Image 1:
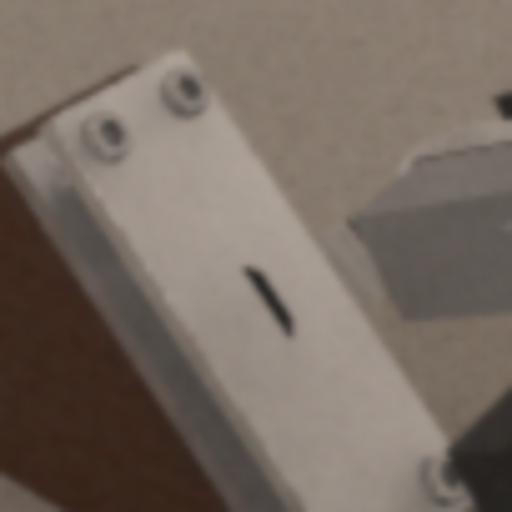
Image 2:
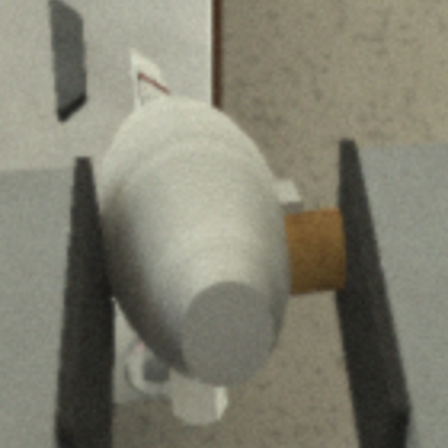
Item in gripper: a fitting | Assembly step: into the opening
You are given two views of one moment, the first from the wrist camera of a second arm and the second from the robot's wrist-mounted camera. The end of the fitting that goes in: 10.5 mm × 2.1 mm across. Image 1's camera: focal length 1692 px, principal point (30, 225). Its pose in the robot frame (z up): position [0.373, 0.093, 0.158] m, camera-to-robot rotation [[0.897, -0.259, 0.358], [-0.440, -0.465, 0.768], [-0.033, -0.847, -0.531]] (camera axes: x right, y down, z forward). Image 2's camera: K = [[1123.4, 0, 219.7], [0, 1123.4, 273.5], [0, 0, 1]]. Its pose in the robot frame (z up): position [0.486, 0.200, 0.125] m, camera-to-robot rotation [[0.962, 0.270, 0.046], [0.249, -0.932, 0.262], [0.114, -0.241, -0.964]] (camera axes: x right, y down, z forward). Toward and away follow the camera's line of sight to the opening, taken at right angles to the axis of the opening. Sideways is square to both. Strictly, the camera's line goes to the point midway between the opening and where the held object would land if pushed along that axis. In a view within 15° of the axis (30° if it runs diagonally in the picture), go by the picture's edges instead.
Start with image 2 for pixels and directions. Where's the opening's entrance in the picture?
(69, 60)
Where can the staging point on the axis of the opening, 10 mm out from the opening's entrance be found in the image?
(74, 103)
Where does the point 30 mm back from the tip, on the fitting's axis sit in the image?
(212, 292)
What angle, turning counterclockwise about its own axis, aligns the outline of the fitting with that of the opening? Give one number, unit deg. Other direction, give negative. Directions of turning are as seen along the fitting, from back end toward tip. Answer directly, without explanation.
-3
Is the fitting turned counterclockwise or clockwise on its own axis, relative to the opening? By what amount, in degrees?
counterclockwise, 3°
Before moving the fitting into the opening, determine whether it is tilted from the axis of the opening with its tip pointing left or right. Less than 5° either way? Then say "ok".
ok
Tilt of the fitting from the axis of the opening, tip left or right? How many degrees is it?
left, 1°
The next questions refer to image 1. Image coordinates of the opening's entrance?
(271, 299)
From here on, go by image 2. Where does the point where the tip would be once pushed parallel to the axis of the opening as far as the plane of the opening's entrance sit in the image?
(139, 77)
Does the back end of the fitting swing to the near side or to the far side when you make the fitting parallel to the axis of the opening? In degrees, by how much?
far side, 1°
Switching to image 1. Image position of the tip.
(343, 271)
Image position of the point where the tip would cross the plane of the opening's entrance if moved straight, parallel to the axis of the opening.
(307, 291)
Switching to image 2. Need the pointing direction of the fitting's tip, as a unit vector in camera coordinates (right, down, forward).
[-0.18, -0.48, 0.86]
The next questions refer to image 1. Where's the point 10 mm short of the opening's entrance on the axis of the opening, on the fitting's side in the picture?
(320, 271)
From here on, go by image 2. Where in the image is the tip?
(147, 108)
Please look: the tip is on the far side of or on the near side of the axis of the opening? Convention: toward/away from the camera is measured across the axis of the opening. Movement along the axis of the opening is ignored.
far side
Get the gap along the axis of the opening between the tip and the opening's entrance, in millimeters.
7 mm
